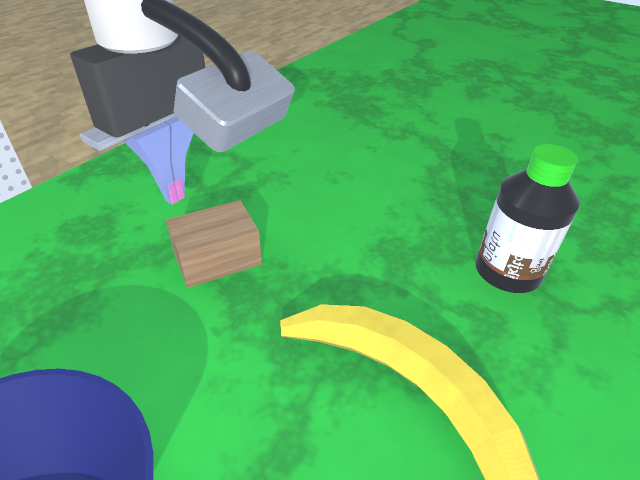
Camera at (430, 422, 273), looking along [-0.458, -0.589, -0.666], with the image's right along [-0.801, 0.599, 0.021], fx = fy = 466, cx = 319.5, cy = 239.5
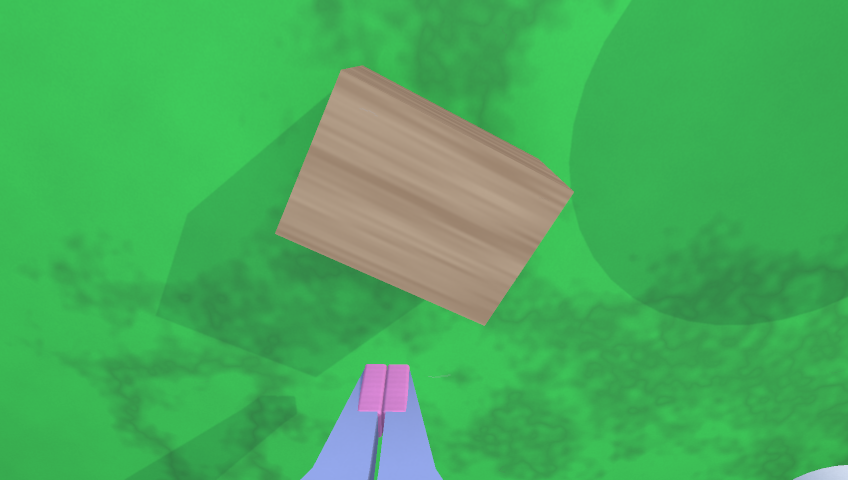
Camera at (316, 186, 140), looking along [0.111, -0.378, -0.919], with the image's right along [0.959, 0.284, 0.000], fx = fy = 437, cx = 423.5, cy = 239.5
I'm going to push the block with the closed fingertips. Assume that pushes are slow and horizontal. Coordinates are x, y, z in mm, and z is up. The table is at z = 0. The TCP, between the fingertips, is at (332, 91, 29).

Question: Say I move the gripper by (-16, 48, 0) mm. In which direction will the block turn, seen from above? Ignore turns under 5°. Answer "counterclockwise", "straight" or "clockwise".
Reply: clockwise

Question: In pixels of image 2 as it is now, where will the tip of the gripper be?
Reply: (374, 228)

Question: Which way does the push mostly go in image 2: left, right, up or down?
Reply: up

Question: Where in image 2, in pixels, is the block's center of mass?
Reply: (421, 192)
